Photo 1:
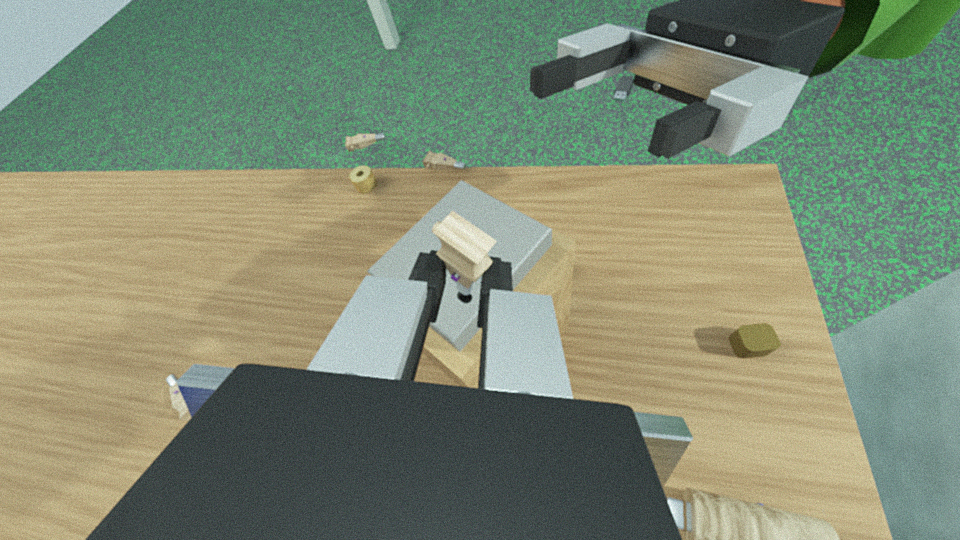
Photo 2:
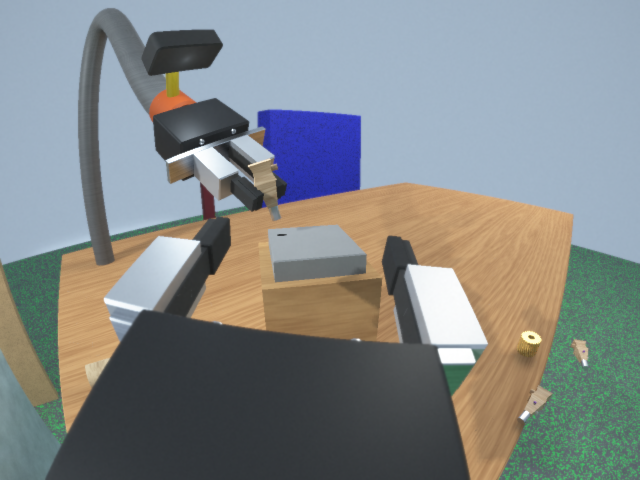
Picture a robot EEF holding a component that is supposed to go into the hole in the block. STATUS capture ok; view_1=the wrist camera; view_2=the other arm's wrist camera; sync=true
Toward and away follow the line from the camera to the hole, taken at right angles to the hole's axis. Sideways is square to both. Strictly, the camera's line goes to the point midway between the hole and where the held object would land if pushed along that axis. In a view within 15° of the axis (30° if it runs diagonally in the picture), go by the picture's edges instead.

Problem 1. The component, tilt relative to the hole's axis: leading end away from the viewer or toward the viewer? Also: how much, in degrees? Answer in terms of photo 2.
4° away
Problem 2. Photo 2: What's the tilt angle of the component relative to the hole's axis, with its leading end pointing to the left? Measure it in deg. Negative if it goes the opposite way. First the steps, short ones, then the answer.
Leading end at (276, 219)
30 mm back along its center line: (265, 184)
If it were straight, that would be at (275, 182)
The difference has a component of 9.3 px to the left
At about 1.26 px/mm, that's 9.3 / 1.26 = 7.4 mm
Its top leans asin(7.4 / 30) = 14° that way, so its leading end points to the right
So: -14
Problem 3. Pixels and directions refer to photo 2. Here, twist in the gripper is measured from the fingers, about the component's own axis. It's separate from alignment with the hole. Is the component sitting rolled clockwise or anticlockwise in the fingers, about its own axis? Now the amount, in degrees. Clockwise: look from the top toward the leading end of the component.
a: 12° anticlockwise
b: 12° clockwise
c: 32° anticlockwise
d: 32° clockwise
d
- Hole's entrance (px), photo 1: (464, 296)
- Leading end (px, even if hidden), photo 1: (463, 287)
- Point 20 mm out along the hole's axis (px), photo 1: (455, 276)
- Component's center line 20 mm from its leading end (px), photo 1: (464, 270)
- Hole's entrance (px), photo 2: (281, 234)
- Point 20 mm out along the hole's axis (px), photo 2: (280, 211)
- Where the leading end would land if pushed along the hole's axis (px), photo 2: (277, 235)
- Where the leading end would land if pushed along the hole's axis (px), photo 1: (469, 300)
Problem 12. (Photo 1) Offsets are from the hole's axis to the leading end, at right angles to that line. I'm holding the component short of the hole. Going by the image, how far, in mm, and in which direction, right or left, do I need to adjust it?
1.4 mm, left
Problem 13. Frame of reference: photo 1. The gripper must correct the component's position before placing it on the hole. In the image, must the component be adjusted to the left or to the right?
To the left
